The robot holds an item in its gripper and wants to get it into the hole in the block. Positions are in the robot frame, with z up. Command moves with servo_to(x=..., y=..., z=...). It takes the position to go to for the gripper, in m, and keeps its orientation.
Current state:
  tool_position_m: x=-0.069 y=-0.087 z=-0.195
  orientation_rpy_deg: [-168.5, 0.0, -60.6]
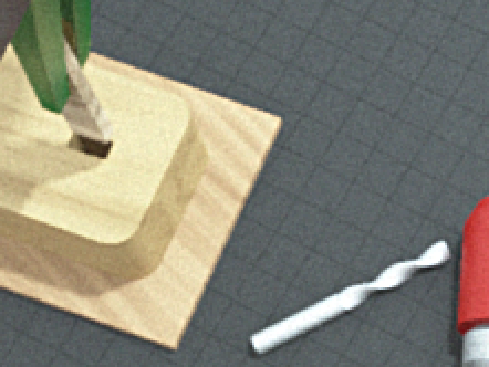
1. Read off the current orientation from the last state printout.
[-168.5, 0.0, -60.6]

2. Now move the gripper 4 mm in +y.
servo_to(x=-0.069, y=-0.083, z=-0.195)

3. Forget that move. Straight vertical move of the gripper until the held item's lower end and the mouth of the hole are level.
servo_to(x=-0.069, y=-0.087, z=-0.206)
